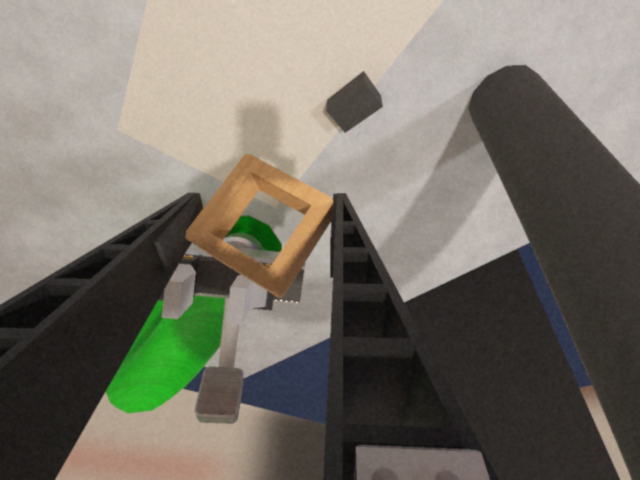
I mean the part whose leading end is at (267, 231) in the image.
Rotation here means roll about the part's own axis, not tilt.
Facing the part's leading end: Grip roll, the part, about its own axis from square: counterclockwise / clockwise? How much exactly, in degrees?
30° counterclockwise

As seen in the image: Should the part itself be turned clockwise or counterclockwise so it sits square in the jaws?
counterclockwise

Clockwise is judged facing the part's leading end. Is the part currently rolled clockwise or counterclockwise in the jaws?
counterclockwise
